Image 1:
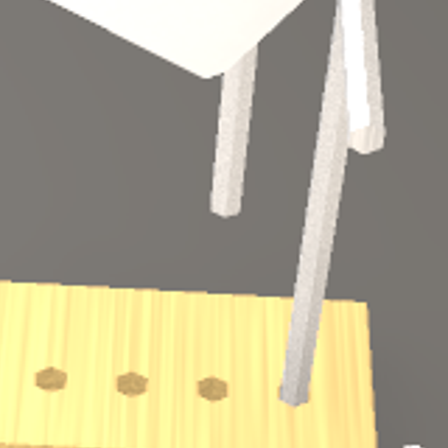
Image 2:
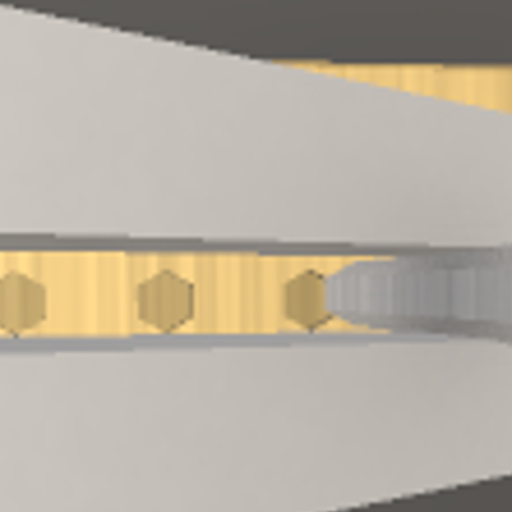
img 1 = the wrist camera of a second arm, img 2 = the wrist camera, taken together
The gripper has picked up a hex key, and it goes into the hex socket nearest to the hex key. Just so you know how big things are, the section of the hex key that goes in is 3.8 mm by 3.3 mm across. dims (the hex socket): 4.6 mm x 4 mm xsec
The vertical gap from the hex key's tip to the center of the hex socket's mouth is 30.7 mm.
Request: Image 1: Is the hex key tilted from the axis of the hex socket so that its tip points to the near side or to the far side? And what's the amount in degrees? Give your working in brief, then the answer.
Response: If it were straight, the hex key would be seen about 48° from end-on
It's seen about 48° from end-on
Its back end leans 48 - 48 = 0°
=> 0°

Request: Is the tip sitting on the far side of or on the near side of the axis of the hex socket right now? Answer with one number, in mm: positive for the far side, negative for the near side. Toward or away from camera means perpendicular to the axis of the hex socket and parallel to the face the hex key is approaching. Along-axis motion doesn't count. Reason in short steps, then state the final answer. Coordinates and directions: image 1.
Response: Tip at (225, 207), hex socket at (212, 389)
Gap along the axis ≈ 30.7 mm
Pushed straight in, it lands at (205, 385)
Its miss has a component of 3.2 px to the far side
Scale that way ≈ 5.79 px/mm
Offset = 3.2 / 5.79 = 0.6 mm
=> +0.6
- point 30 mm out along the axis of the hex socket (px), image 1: (232, 216)
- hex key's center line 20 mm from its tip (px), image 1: (239, 73)
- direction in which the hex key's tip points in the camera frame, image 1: [-0.03, 0.71, 0.70]
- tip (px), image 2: (353, 293)
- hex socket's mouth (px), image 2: (310, 300)
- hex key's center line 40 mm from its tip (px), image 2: (481, 294)
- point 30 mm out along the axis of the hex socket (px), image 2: (367, 304)
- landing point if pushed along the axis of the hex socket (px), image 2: (298, 291)

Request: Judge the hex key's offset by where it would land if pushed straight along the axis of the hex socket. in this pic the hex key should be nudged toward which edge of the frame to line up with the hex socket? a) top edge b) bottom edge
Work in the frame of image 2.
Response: b
